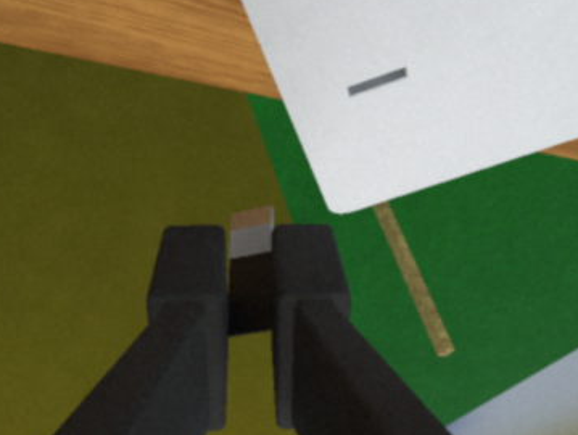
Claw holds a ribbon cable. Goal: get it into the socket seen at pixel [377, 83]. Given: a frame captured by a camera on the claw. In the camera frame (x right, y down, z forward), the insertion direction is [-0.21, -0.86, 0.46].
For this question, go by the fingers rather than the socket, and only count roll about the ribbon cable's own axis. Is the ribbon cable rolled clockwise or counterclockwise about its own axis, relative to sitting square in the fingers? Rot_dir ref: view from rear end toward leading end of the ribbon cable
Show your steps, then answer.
Across its leading end, its midline runs from (232, 215) to (272, 206)
Square in the fingers, that would run from (230, 210) to (274, 211)
So it's rolled about 22° counterclockwise
Answer: counterclockwise
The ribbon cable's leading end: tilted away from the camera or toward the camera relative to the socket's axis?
away
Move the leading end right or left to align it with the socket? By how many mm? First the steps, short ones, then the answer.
Leading end at (252, 211), socket at (377, 83)
Gap along the axis ≈ 2.8 mm
Pushed straight in, it lands at (249, 199)
Its miss has a component of 153.7 px left
Scale that way ≈ 5.65 px/mm
Offset = 153.7 / 5.65 = 27.2 mm
Answer: right, 27.2 mm
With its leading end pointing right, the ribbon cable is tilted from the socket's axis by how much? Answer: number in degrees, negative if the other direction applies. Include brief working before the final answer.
Leading end at (252, 211)
20 mm back along its center line: (249, 303)
If it were straight, that would be at (273, 304)
The difference has a component of 22.2 px left
At about 5.62 px/mm, that's 22.2 / 5.62 = 4.0 mm
Its rear end leans asin(4.0 / 20) = 12° that way, so its leading end points right
Answer: +12
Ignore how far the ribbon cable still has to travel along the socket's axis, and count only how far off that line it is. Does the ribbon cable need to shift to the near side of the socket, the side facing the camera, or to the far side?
near
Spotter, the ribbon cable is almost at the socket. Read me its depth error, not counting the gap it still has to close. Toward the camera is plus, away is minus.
-21.9 mm
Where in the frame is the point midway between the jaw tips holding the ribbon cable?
(249, 288)
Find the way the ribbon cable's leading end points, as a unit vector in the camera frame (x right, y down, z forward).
[0.00, -0.85, 0.53]
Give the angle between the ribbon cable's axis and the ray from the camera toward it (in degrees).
54°
